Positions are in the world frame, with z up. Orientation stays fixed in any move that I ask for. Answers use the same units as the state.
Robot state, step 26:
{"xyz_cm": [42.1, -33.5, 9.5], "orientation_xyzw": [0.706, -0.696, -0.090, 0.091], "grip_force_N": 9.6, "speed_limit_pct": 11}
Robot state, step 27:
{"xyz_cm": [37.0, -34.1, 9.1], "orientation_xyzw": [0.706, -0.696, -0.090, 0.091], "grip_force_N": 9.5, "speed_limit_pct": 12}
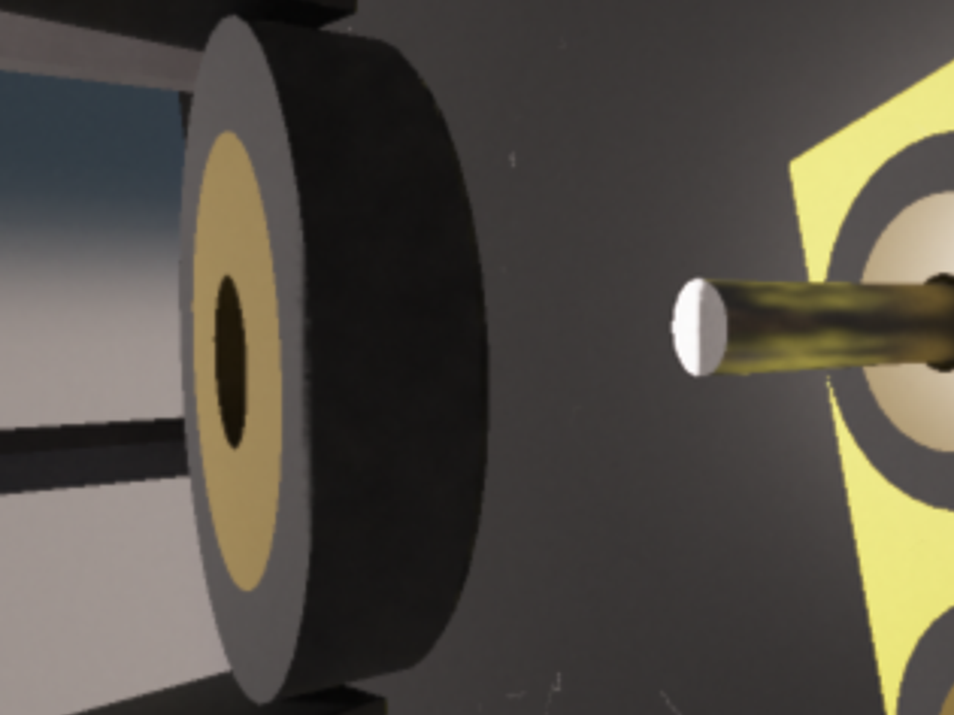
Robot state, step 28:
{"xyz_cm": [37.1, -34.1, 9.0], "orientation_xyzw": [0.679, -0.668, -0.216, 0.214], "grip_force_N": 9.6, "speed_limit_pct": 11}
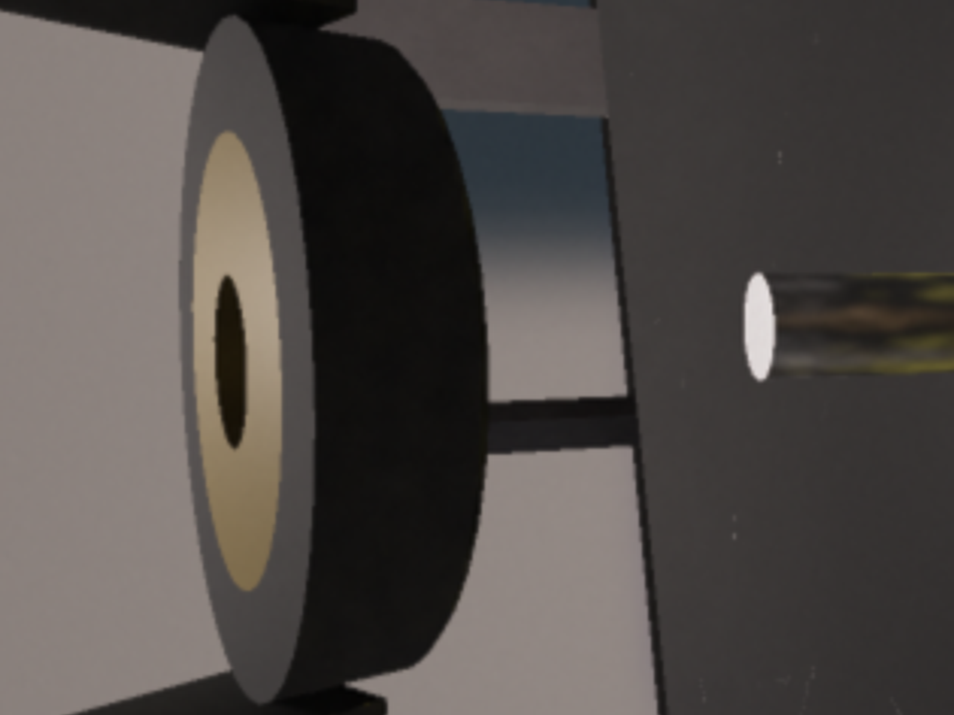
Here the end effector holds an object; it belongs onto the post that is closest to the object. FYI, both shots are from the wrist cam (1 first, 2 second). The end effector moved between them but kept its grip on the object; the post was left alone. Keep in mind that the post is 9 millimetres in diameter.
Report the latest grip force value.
9.6 N
